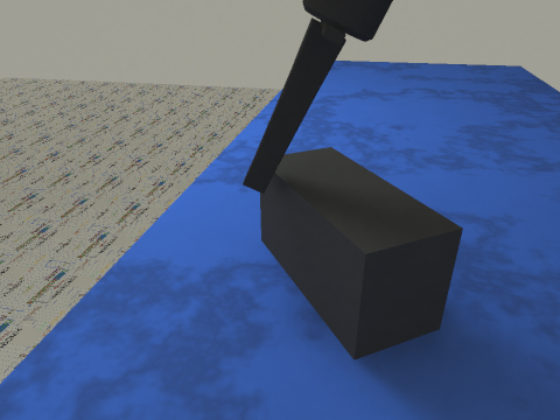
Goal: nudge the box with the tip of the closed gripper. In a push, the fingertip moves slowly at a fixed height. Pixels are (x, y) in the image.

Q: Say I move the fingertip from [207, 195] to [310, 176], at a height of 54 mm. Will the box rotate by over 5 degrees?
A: Yes
